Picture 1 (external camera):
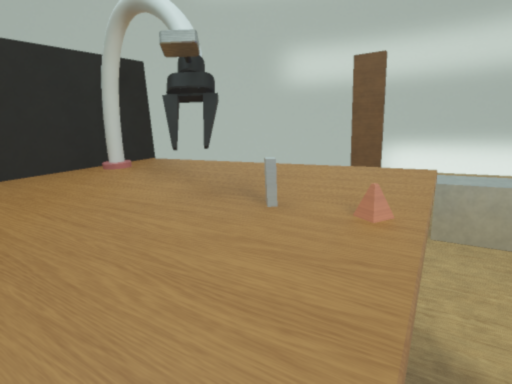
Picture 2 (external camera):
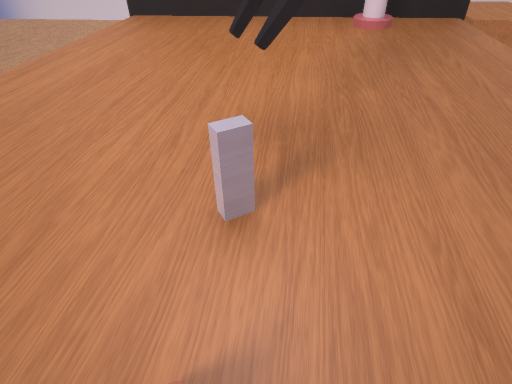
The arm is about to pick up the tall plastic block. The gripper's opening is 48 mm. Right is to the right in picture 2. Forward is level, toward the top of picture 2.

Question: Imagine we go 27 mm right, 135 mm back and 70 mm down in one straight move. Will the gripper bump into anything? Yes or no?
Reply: No
